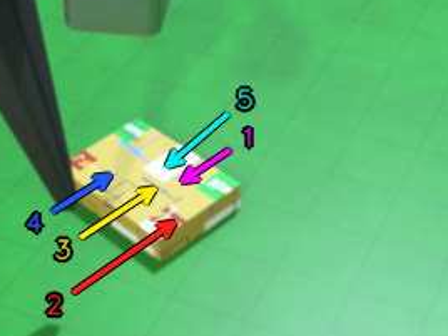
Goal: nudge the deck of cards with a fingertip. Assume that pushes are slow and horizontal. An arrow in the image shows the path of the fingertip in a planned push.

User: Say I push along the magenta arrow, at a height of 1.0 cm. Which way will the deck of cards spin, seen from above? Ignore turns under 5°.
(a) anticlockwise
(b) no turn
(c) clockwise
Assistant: c
